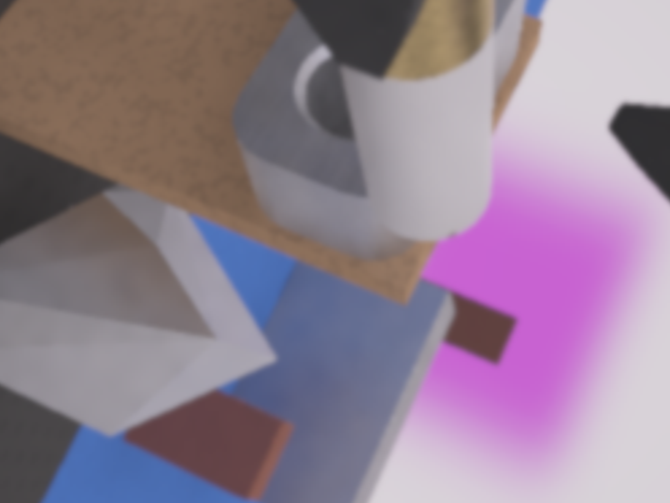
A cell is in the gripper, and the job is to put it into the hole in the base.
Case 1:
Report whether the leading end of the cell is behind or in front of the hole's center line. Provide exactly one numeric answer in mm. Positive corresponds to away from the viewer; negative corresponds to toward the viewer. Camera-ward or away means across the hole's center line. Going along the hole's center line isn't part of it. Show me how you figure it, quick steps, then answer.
Tip at (429, 188), hole at (360, 87)
Gap along the axis ≈ 12.2 mm
Pushed straight in, it lands at (428, 226)
Its miss has a component of 142.3 px toward the viewer
Scale that way ≈ 5.04 px/mm
Offset = 142.3 / 5.04 = 28.2 mm
Answer: -28.2
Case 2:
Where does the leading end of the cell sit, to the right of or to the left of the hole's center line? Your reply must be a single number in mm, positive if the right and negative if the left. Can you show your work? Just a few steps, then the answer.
Tip at (429, 188), hole at (360, 87)
Gap along the axis ≈ 12.2 mm
Pushed straight in, it lands at (428, 226)
Its miss has a component of 61.7 px to the right
Scale that way ≈ 5.94 px/mm
Offset = 61.7 / 5.94 = 10.4 mm
Answer: +10.4
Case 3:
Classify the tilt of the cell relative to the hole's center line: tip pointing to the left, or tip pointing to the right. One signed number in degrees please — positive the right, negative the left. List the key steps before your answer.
Tip at (429, 188)
30 mm back along its center line: (416, 53)
If it were straight, that would be at (432, 59)
The difference has a component of 15.4 px to the left
At about 8.41 px/mm, that's 15.4 / 8.41 = 1.8 mm
Its back end leans asin(1.8 / 30) = 3° that way, so its tip points to the right
Answer: +3
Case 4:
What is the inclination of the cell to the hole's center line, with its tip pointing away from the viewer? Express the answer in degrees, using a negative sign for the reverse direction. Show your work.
If it were straight, the cell would be seen about 31° from end-on
It's seen about 32° from end-on
Its back end leans 32 - 31 = 1° away from the viewer, so its tip points toward the viewer
Answer: -1
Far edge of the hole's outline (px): (358, 42)
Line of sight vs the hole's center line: 37°
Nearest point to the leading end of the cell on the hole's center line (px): (355, 41)
